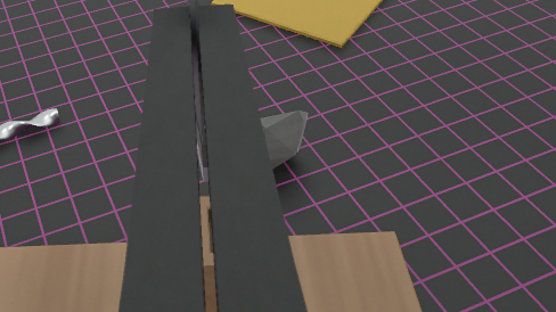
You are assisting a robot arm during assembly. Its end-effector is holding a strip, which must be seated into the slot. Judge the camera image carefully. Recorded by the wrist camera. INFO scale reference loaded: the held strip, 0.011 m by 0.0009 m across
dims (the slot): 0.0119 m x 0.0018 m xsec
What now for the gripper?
Tilt the strip's top 2° to the far side, pivoting on its tip. Twist it 6° clockwise, as seen from its top. Shift the strip 2 mm right and 5 mm to the far side. Then push it straight in.
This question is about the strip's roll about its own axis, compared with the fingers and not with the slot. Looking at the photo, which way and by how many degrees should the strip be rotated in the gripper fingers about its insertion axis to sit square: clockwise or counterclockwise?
clockwise, 6°
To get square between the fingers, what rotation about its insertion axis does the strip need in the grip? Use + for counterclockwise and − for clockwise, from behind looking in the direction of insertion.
-6°
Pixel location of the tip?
x=201, y=159
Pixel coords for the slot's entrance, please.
x=213, y=228
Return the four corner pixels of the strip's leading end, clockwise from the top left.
x=194, y=139, x=199, y=138, x=208, y=181, x=203, y=182
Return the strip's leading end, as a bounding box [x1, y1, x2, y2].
[194, 138, 208, 182]
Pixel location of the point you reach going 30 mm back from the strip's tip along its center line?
x=194, y=35
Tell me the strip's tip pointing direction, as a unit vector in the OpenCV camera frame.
[0.08, 0.79, 0.61]
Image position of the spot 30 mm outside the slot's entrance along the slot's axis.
x=208, y=128
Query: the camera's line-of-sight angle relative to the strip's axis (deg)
42°
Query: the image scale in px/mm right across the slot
4.6
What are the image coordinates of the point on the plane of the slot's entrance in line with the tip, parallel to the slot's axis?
x=206, y=247
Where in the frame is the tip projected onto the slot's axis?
x=208, y=141
